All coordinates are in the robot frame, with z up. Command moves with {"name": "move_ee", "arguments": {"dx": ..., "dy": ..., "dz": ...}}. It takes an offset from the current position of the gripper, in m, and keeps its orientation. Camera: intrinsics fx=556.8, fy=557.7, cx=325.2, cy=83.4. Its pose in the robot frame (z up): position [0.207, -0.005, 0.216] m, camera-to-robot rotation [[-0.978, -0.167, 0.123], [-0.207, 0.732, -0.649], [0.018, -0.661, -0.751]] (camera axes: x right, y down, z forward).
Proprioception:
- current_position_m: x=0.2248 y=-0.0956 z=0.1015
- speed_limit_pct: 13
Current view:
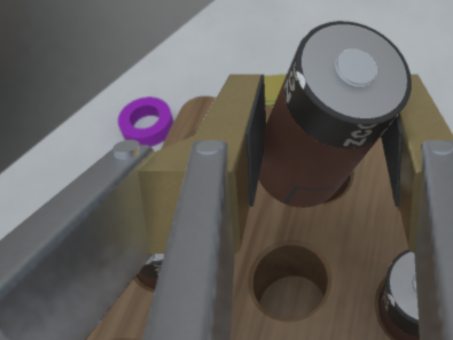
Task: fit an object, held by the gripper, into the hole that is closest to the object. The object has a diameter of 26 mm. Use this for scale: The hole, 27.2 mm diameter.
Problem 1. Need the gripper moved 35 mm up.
{"name": "move_ee", "arguments": {"dx": 0.0000, "dy": 0.0000, "dz": 0.0350}}
